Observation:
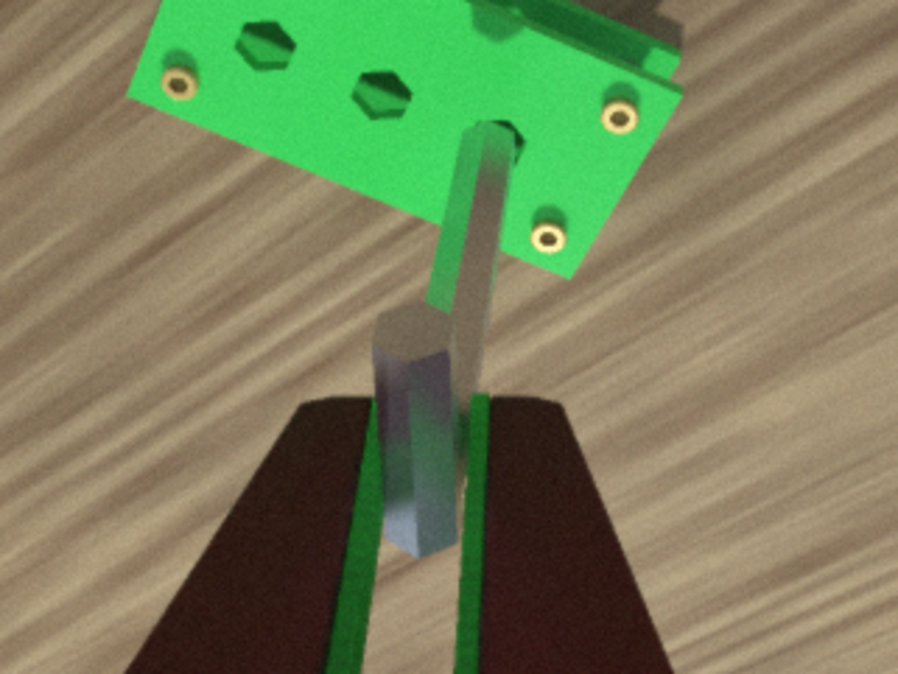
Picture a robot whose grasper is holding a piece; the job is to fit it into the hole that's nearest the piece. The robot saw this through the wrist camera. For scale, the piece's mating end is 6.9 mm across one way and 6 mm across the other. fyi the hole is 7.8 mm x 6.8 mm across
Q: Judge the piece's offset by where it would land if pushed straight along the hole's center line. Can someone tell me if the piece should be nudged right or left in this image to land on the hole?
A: It should be nudged right.
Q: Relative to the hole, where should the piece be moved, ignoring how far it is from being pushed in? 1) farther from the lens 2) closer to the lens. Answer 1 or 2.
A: 1
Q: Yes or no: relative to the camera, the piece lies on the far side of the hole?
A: No
